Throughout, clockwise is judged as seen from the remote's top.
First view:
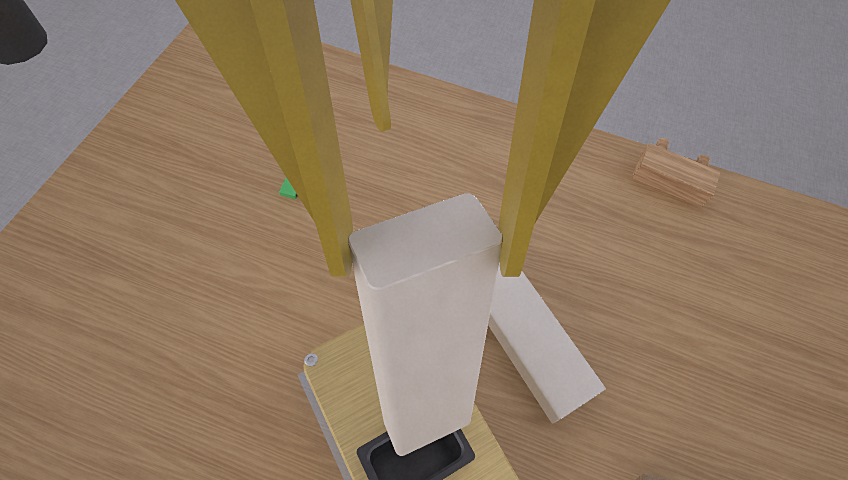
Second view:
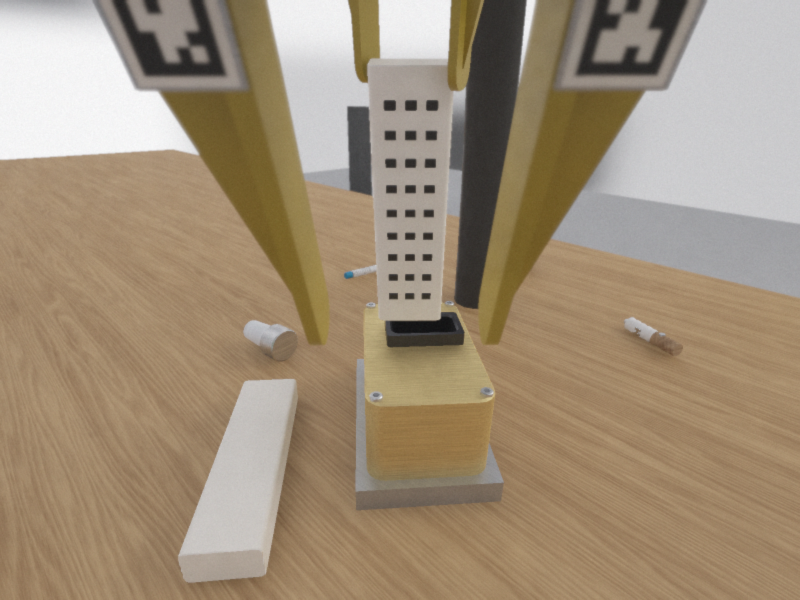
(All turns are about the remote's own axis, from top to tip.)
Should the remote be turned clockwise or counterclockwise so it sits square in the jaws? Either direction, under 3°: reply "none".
clockwise
